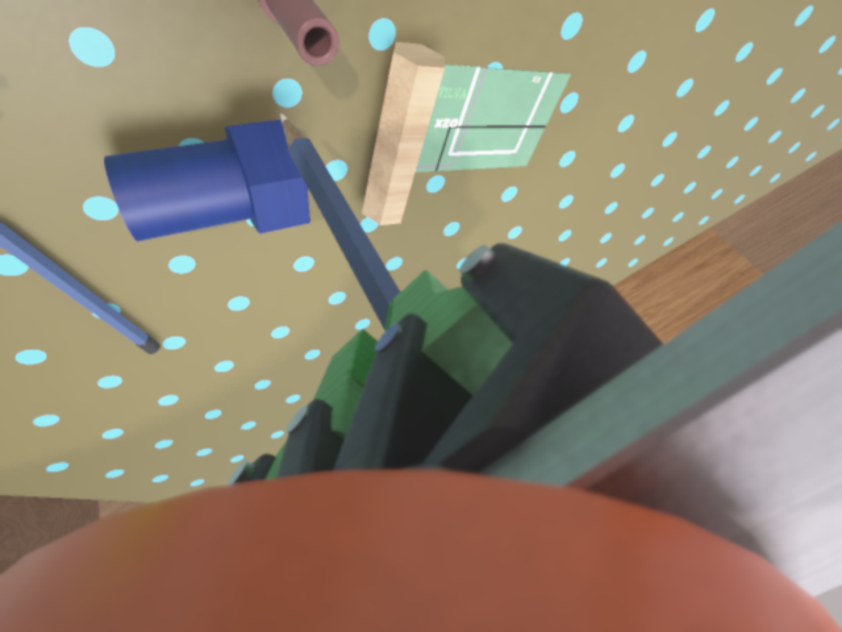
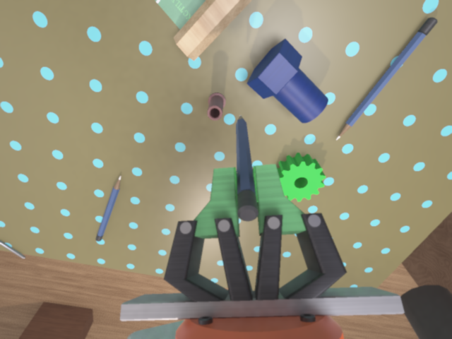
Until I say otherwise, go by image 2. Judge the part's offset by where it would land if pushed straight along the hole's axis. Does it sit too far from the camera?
No.

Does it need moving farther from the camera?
Yes.

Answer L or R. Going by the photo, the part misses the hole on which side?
R

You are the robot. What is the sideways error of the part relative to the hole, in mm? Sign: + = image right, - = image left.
+20.9 mm

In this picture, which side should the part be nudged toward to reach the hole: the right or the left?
It should be nudged toward the left.
